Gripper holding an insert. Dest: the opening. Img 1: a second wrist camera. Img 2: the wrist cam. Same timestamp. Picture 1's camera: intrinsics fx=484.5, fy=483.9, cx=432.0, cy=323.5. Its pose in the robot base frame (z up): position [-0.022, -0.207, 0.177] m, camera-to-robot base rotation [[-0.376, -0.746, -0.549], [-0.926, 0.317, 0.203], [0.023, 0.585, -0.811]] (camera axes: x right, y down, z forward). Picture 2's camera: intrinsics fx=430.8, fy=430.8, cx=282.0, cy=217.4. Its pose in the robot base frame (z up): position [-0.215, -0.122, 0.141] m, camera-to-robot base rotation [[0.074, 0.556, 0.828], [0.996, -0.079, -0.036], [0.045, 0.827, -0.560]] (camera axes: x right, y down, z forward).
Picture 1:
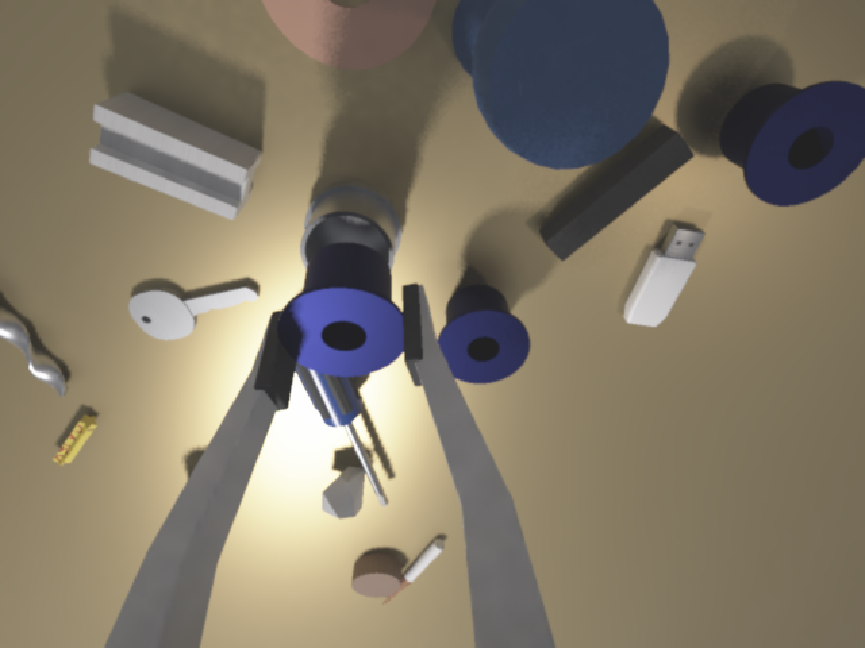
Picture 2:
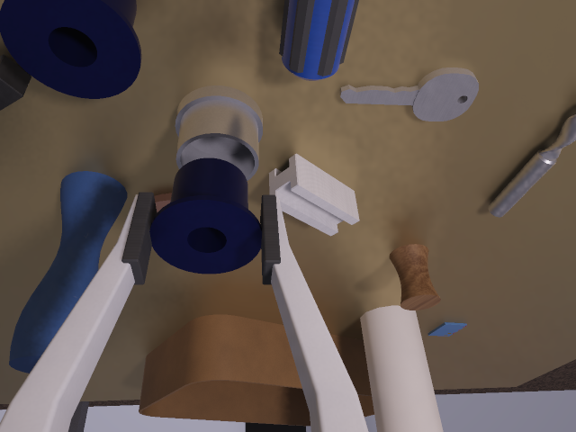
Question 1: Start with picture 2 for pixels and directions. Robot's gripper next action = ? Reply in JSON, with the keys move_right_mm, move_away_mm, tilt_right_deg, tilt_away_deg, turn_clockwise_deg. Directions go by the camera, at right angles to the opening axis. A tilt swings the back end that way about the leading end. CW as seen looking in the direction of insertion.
{"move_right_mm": 2.0, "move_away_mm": 1.2, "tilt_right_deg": 1, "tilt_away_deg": 10, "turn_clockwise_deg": 0}
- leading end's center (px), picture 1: [349, 276]
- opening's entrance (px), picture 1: [347, 255]
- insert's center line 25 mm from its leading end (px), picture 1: [344, 331]
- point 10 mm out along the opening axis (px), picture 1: [343, 269]
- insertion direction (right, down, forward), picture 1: [-0.02, -0.59, 0.81]
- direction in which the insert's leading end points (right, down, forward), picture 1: [-0.06, -0.72, 0.70]
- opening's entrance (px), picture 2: [217, 162]
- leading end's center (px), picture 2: [211, 187]
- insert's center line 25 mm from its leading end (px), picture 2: [207, 235]
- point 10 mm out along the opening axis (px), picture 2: [216, 182]
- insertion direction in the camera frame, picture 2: [-0.05, -0.83, 0.56]
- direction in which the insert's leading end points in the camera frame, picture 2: [-0.06, -0.72, 0.70]
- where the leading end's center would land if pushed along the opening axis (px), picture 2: [212, 160]
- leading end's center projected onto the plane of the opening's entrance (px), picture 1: [353, 257]
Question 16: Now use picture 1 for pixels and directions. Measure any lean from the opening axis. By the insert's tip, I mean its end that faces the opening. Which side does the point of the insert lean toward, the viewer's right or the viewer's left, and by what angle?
The viewer's left, 5.1°
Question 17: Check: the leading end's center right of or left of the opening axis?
right
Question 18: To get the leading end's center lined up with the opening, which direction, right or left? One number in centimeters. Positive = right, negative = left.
-0.23
